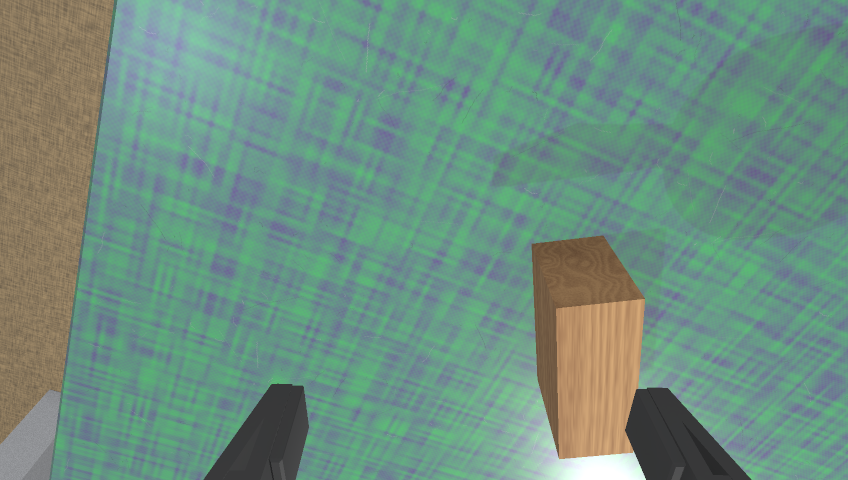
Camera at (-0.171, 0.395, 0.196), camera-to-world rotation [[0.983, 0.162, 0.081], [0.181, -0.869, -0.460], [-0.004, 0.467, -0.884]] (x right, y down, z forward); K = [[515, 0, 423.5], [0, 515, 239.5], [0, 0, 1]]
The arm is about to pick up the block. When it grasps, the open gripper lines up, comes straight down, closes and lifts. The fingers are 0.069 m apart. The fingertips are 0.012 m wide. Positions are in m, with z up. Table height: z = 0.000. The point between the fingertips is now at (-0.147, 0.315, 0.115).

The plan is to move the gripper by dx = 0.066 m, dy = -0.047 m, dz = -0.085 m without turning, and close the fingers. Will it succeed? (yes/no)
yes
